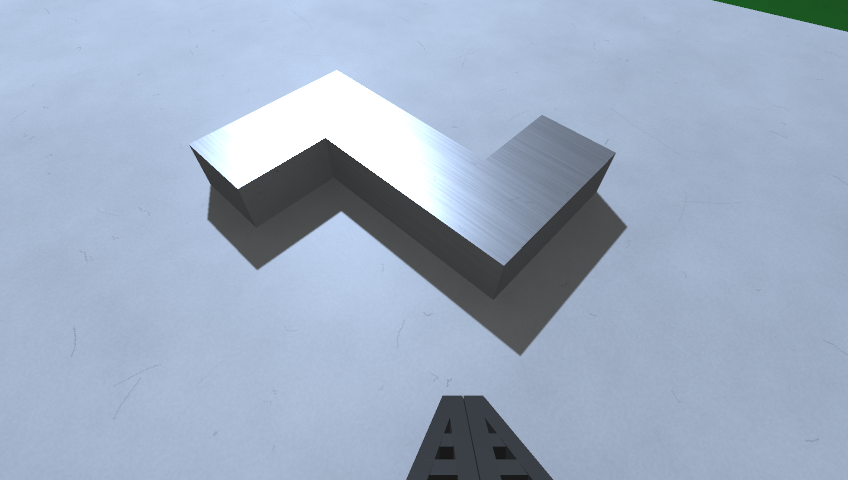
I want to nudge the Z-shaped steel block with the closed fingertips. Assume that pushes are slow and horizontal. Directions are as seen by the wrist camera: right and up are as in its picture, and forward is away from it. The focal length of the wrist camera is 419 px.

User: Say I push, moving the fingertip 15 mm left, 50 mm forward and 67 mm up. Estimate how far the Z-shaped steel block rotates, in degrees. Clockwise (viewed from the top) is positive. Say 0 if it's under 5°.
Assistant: -18
